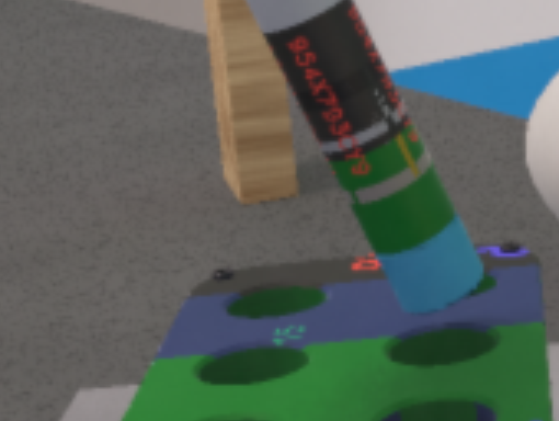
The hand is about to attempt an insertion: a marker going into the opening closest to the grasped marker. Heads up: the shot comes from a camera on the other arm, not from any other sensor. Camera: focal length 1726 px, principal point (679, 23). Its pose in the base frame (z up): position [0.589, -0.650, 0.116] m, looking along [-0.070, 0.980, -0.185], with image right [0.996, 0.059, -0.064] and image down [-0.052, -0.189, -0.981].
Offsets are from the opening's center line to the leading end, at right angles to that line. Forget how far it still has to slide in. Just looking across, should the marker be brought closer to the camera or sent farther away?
closer

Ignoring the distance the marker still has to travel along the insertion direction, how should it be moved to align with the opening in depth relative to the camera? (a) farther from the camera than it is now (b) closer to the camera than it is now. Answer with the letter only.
b

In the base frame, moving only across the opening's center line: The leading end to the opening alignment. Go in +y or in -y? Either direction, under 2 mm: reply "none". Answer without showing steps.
-y

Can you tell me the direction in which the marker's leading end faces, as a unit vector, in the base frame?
[0.31, 0.15, -0.94]

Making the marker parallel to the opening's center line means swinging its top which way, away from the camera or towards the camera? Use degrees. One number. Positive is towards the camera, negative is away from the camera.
-5

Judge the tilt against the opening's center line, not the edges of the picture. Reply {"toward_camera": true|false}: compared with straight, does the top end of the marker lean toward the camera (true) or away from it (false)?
{"toward_camera": true}

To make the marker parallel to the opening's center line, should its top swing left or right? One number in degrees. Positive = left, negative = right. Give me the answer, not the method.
-19

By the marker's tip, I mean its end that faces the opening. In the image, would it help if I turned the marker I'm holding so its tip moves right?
No

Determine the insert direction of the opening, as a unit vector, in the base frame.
[0.00, 0.00, -1.00]

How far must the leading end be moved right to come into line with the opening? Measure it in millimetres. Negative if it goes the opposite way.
-1

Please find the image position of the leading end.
(445, 292)

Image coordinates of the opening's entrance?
(442, 343)

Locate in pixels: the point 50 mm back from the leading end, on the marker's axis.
(314, 30)

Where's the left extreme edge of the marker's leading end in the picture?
(409, 308)

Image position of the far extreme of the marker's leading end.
(442, 277)

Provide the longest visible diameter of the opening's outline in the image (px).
109 px

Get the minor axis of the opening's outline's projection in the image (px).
38 px

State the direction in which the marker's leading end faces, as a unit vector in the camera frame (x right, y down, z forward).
[0.37, 0.88, 0.30]

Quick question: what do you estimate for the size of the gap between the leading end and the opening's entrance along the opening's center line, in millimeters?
7 mm

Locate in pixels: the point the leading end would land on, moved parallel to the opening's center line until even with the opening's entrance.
(449, 334)
